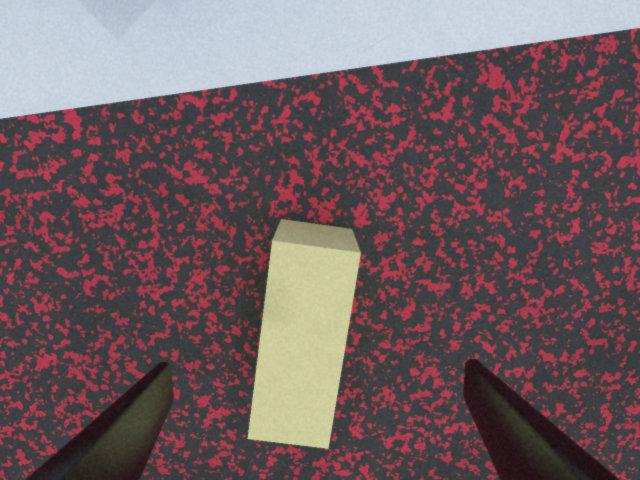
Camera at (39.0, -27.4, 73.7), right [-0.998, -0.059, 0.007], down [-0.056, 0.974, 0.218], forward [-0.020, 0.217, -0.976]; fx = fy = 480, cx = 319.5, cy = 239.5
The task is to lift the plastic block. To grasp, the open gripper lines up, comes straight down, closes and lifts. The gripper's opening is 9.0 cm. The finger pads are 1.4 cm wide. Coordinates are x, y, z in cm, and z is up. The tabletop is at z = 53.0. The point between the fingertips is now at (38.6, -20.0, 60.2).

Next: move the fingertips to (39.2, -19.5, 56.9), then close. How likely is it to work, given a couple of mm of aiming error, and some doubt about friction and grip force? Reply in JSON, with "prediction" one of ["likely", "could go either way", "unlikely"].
{"prediction": "likely"}
